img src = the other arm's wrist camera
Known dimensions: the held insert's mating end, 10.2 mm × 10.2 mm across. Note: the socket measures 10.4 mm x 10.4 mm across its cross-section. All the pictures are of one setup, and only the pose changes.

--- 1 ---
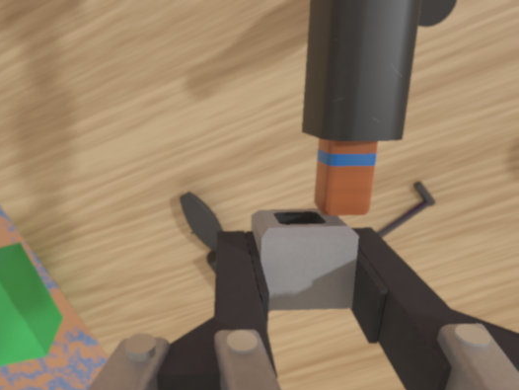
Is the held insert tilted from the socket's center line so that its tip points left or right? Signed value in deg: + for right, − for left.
-1.1
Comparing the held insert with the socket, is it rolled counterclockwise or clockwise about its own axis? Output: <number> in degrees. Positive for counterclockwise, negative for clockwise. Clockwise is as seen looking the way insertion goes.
1.0
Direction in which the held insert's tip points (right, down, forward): [0.01, 0.95, 0.31]

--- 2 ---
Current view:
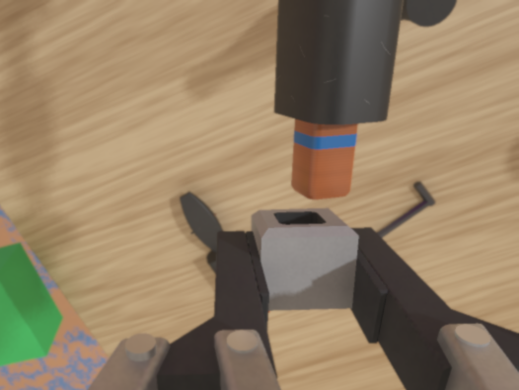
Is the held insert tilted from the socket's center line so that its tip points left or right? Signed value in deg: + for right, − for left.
-1.1
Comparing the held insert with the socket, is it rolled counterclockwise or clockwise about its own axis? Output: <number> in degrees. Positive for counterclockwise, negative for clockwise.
14.9
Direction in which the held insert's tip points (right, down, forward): [0.03, 0.92, 0.39]

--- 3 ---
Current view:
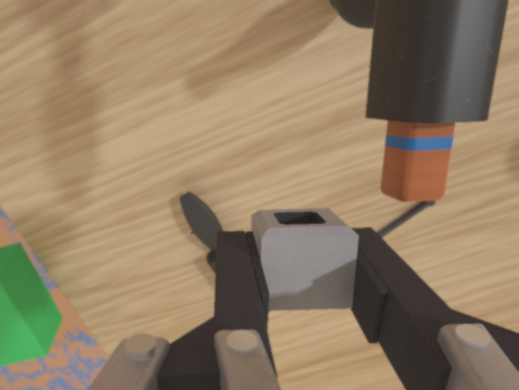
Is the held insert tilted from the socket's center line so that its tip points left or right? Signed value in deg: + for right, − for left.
0.0
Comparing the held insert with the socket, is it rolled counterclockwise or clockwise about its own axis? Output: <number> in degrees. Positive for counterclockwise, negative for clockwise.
6.9
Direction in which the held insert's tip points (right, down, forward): [0.03, 0.95, 0.31]

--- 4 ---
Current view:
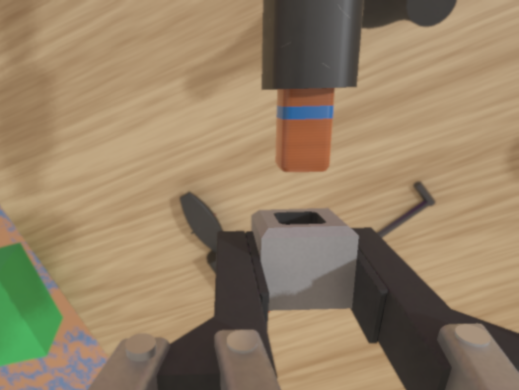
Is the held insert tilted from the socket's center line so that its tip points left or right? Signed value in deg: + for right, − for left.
0.0
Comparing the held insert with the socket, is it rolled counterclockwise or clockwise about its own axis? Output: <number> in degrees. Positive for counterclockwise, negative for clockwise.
0.0
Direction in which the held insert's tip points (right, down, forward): [0.03, 0.95, 0.31]

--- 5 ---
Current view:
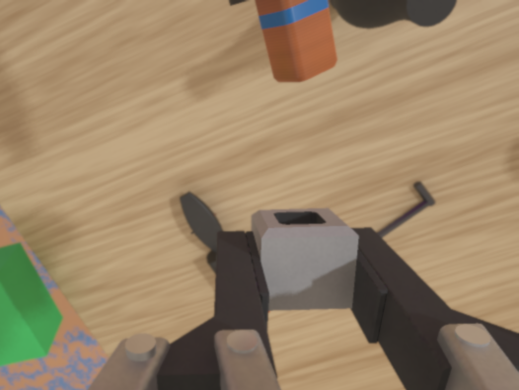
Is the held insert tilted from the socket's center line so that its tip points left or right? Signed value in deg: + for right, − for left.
14.4
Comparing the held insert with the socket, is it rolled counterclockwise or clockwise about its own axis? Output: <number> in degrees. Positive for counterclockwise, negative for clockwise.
24.5
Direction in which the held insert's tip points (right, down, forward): [0.32, 0.83, 0.46]

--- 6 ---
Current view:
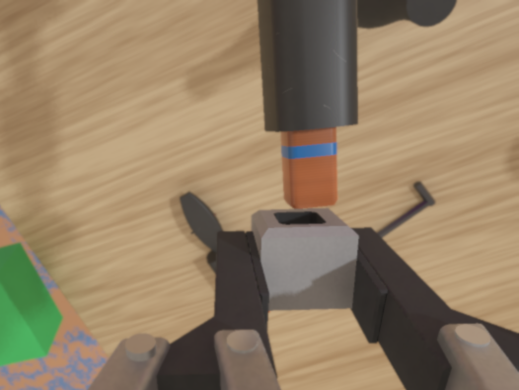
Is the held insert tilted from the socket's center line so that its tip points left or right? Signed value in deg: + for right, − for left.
4.8
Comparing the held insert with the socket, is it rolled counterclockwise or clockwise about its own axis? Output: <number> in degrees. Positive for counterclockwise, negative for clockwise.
1.1
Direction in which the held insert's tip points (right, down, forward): [0.10, 0.97, 0.24]

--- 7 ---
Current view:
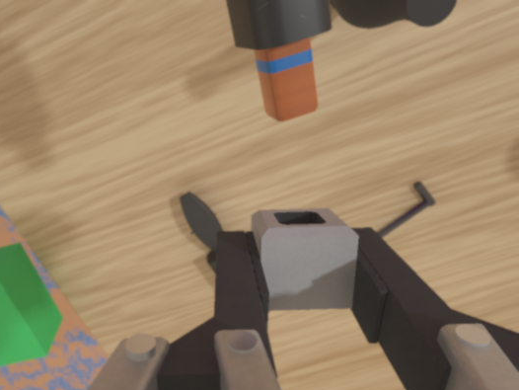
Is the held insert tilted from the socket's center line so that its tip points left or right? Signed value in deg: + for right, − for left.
10.5
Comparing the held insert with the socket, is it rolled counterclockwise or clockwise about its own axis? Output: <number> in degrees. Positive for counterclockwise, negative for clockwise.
10.2
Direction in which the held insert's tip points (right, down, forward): [0.25, 0.85, 0.47]

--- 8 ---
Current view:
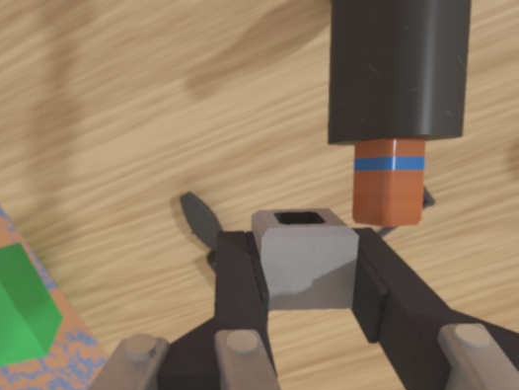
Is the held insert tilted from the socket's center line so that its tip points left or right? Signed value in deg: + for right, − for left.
2.5
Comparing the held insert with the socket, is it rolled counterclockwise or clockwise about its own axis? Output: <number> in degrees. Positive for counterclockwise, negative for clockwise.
23.0
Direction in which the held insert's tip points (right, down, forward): [0.01, 0.99, 0.13]
